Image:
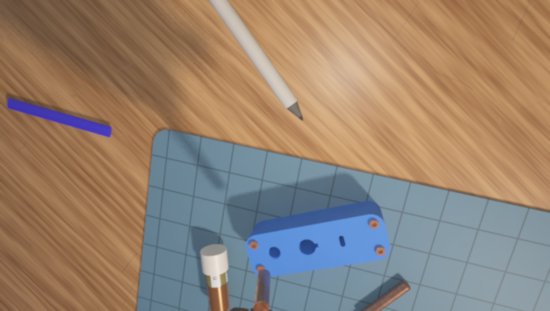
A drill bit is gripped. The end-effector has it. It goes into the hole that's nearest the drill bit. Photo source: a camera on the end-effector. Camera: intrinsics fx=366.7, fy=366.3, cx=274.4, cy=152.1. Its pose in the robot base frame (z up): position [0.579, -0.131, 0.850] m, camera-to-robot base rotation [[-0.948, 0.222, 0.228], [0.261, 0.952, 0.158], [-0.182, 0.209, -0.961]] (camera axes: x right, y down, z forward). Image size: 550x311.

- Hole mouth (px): x=273, y=252
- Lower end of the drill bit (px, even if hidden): x=264, y=274
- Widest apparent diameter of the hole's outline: 12 px
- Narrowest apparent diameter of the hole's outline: 11 px
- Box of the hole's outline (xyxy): [268, 247, 279, 258]
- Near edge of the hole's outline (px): x=275, y=247
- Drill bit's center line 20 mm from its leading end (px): x=262, y=292
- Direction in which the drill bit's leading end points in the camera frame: [0.00, -0.07, 1.00]
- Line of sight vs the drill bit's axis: 22°
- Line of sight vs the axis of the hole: 29°
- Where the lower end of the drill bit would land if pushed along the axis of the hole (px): x=272, y=254
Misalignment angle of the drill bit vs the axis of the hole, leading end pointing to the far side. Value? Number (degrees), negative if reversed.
+12
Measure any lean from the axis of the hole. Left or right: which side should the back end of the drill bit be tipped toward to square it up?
Left
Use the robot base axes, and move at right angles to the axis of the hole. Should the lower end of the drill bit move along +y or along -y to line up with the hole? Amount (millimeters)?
0.9 mm -y
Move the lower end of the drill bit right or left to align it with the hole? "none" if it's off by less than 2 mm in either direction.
none
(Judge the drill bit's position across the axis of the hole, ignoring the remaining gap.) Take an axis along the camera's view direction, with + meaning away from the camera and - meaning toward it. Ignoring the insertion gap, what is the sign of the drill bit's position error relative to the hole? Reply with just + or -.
+
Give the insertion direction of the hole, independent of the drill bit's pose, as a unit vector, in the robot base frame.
[0.00, 0.00, -1.00]
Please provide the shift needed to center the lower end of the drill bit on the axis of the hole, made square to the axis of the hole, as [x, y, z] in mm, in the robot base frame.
[-1.2, -0.9, 0.0]
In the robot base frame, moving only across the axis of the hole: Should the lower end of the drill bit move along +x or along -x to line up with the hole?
-x
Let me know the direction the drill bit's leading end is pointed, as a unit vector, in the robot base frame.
[0.21, 0.10, -0.97]
